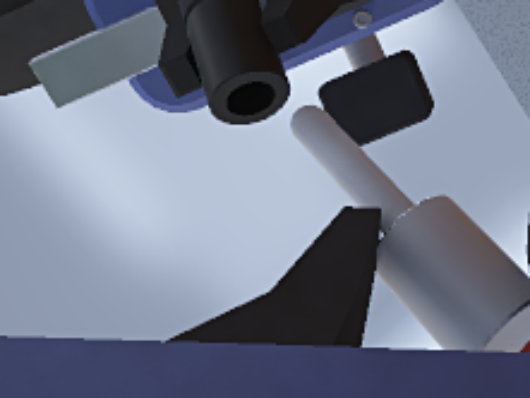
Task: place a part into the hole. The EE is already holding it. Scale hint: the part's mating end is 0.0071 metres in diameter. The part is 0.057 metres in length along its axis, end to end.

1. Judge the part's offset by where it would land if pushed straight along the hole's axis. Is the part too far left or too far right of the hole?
right
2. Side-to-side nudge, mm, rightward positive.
-7 mm
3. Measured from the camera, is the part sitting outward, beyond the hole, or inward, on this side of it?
Outward
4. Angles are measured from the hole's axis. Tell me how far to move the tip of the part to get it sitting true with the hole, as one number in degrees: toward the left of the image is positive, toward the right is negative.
-18°
